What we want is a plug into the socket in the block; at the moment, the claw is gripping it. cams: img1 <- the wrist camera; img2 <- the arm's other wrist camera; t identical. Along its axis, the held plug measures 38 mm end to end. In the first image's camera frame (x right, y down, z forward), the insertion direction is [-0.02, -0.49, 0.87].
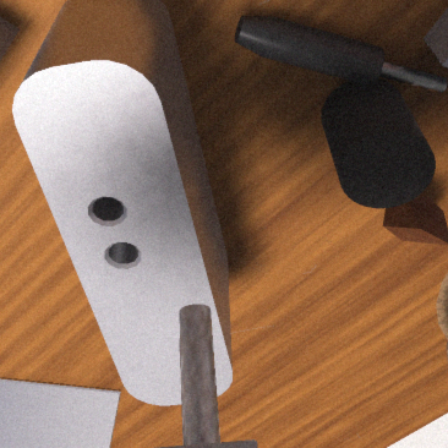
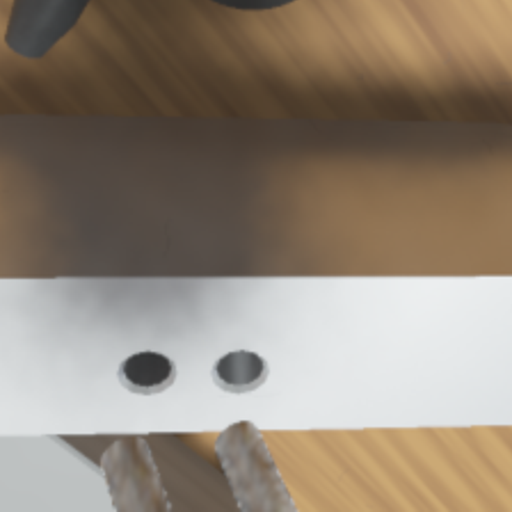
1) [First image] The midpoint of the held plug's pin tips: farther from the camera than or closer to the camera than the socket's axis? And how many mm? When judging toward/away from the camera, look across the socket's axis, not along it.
7 mm closer

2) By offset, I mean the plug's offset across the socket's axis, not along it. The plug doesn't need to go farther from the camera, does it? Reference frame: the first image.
Yes, it does.

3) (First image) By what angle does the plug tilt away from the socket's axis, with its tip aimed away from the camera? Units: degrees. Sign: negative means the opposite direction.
-18

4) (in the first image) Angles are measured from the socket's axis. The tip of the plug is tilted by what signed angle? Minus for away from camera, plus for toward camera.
+18°

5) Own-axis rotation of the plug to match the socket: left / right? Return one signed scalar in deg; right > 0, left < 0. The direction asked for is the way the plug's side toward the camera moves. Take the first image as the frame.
-12

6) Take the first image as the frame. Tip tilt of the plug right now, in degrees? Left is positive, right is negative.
+6°

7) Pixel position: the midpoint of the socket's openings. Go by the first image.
(115, 234)

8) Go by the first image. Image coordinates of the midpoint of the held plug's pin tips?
(194, 324)

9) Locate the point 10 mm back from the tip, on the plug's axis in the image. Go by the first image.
(197, 393)

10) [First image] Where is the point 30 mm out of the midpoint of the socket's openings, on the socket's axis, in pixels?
(90, 372)

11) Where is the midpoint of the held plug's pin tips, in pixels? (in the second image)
(182, 446)

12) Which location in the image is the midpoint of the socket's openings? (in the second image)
(194, 372)

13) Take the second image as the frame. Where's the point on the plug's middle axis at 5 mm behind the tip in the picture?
(198, 487)

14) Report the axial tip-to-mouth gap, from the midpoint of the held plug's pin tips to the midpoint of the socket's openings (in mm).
25

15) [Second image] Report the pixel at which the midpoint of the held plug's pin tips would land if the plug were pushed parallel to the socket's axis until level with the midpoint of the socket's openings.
(184, 271)

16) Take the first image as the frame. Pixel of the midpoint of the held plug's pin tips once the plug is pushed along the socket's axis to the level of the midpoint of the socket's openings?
(196, 215)
